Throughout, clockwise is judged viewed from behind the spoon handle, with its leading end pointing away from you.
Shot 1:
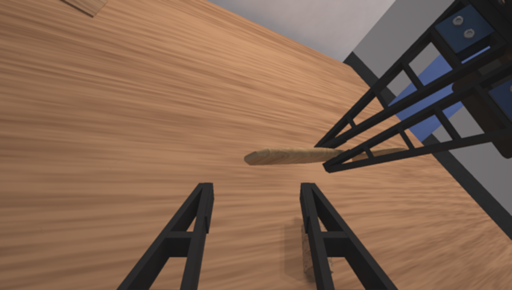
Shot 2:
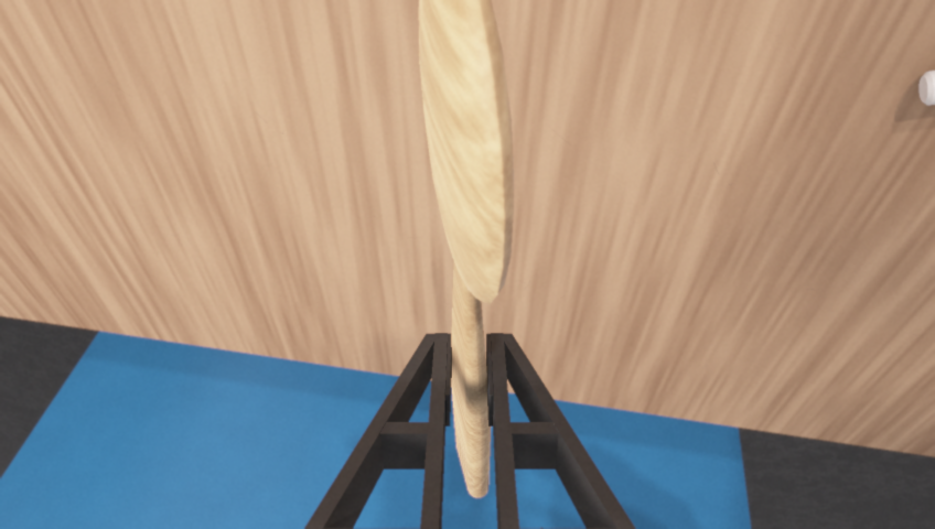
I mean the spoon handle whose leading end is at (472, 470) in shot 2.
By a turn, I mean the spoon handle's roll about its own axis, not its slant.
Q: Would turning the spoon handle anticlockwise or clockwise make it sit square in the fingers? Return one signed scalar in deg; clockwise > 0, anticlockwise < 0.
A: 15
